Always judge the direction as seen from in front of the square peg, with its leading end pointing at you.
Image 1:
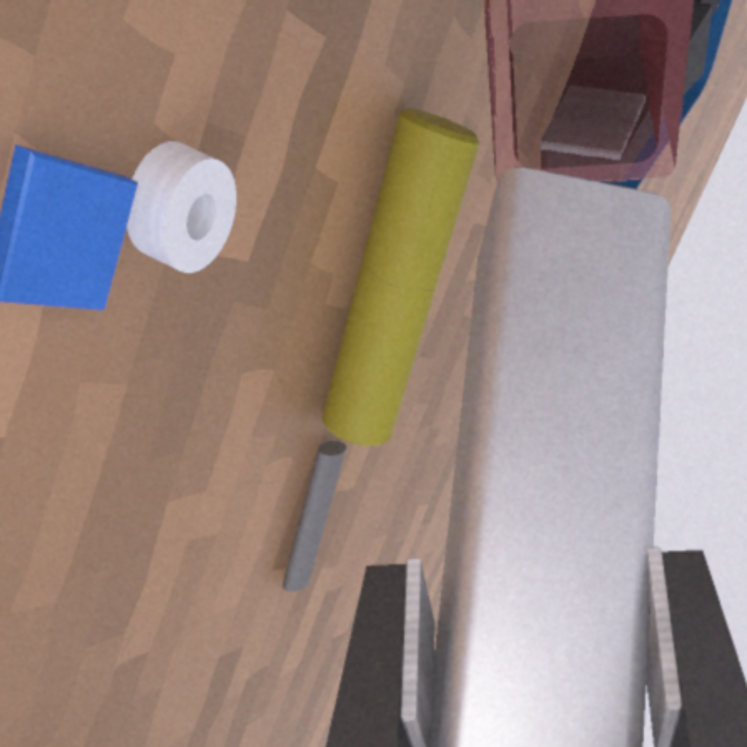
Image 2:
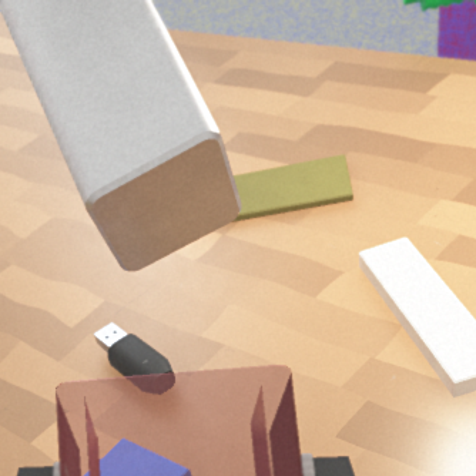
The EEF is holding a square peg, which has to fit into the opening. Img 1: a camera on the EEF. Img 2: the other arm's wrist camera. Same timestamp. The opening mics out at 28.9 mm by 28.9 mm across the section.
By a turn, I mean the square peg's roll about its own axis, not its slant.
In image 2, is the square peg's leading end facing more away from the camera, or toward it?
Toward
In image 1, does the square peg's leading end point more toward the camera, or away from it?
Away
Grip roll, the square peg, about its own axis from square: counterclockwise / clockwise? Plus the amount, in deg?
Counterclockwise, 13 deg
